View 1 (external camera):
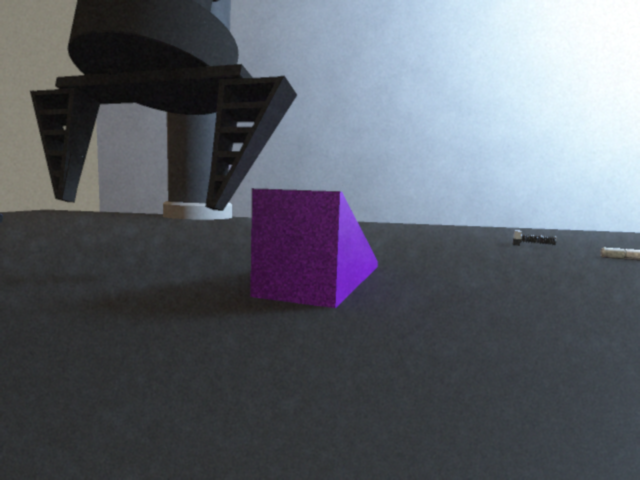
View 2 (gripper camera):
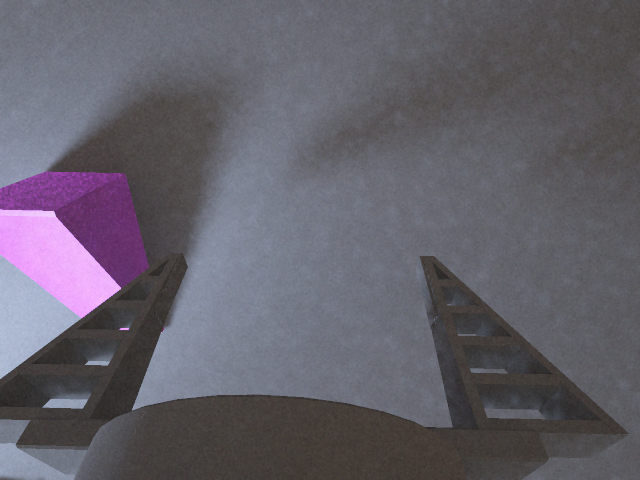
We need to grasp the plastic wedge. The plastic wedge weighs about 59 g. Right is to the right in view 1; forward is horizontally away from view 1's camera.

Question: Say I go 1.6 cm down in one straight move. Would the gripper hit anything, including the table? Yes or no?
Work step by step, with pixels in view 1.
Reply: Path of the gripper's tip: [134, 204] to [135, 237]
Height above the table: 3.1 cm to 1.6 cm
Nothing is in the way.
Answer: No
